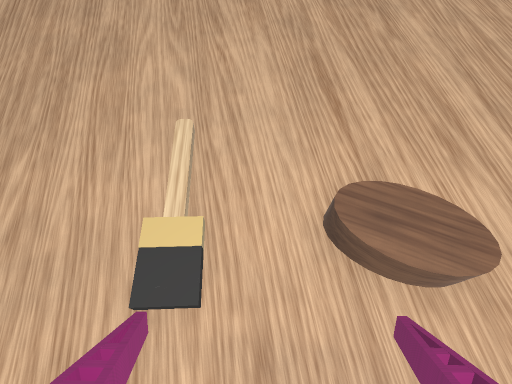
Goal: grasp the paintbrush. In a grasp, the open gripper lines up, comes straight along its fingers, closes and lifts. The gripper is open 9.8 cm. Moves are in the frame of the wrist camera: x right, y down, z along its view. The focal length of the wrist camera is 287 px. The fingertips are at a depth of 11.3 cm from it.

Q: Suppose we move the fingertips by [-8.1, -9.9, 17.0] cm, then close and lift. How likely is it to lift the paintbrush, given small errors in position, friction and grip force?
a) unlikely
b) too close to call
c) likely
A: c

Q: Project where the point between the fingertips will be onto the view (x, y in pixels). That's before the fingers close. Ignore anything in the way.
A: [180, 144]

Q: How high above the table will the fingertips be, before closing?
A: 1.0 cm

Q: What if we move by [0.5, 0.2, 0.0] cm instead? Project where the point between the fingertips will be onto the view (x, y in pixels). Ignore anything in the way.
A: [285, 329]

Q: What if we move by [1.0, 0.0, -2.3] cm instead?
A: [307, 358]

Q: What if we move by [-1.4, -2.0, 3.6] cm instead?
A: [241, 254]

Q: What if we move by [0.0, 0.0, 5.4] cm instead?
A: [267, 281]

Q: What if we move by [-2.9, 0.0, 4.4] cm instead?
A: [214, 287]

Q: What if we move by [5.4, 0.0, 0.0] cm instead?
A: [407, 324]

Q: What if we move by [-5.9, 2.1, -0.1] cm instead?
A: [121, 379]
